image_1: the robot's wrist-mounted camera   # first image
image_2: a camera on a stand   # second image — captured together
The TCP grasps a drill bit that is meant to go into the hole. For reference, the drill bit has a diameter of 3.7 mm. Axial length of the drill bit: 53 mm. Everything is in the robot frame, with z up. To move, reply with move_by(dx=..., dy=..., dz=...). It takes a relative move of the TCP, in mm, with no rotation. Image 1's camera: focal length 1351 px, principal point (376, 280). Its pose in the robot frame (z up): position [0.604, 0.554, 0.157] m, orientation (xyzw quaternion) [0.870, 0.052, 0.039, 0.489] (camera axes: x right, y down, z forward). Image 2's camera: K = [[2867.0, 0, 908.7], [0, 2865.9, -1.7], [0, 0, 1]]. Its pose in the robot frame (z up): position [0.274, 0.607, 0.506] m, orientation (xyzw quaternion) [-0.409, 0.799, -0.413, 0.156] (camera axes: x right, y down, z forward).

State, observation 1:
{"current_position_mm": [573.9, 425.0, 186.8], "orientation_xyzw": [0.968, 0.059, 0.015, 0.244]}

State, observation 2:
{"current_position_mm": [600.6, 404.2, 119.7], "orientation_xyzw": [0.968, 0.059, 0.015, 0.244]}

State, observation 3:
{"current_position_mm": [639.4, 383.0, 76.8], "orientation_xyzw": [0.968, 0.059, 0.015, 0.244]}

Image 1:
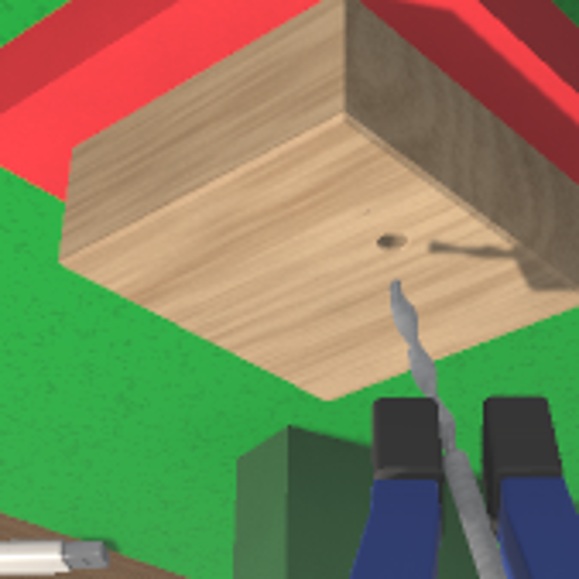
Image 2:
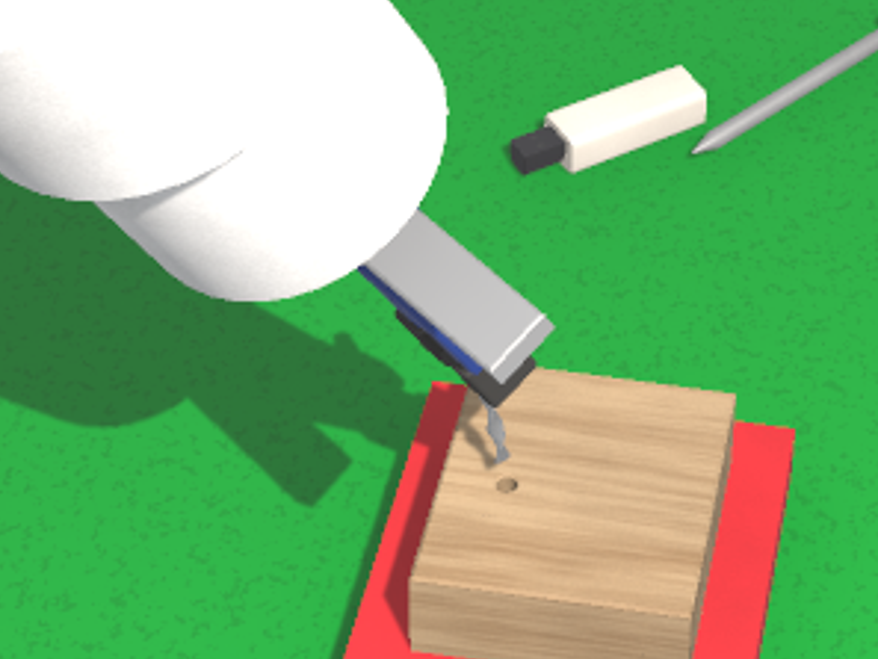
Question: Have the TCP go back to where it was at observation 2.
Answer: move_by(dx=-38.8, dy=21.2, dz=42.9)
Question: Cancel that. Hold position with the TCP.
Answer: move_by(dx=0.0, dy=0.0, dz=0.0)
